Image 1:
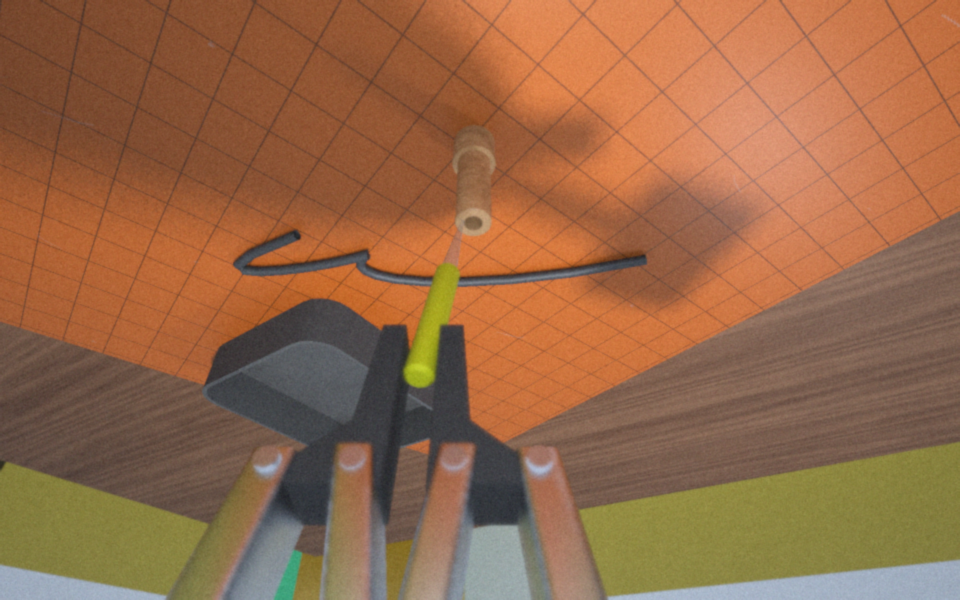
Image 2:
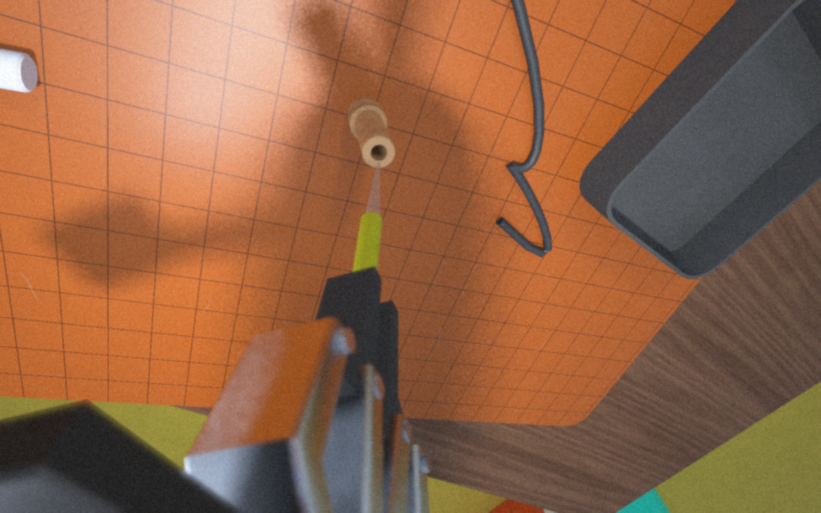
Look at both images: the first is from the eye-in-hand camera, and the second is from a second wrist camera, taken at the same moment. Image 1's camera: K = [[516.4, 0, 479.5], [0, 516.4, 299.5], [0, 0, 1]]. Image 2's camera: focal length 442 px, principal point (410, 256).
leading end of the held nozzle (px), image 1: (462, 220)
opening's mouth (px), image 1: (473, 223)
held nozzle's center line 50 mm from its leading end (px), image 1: (439, 302)
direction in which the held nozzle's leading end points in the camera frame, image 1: [0.10, -0.57, 0.81]
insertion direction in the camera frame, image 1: [0.00, -0.77, 0.64]
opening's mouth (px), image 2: (379, 152)
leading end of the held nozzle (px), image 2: (379, 163)
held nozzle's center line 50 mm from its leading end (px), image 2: (367, 251)
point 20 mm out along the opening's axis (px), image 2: (386, 173)
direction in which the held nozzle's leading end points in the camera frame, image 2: [0.02, -0.71, 0.71]
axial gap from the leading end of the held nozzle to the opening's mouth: 0.3 mm
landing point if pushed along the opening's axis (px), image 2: (379, 162)
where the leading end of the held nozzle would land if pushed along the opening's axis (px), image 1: (462, 220)

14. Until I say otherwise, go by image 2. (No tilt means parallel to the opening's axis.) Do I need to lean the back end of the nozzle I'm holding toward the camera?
Yes.

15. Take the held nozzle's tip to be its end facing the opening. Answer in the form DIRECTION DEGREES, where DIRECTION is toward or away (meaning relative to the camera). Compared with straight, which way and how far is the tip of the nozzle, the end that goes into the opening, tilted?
toward 7

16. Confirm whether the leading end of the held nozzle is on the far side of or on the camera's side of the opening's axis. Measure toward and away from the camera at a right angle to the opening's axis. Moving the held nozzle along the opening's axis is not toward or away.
far side

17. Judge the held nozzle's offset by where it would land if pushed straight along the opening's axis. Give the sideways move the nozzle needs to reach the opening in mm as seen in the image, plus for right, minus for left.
+1.3 mm

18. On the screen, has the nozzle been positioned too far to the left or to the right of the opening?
It has been positioned too far to the left.

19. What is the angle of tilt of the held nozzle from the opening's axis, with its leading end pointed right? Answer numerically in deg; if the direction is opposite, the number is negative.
15

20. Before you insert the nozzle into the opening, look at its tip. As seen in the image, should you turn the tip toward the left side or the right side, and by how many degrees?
The left side, 15 degrees

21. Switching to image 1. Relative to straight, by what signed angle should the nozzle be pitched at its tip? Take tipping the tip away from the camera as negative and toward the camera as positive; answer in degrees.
+15°

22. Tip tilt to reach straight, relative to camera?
15° toward the camera.

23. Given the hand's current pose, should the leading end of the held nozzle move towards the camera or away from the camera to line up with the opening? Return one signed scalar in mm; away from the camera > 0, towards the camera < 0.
1.4

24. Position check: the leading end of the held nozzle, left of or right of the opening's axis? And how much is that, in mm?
left, 3.9 mm
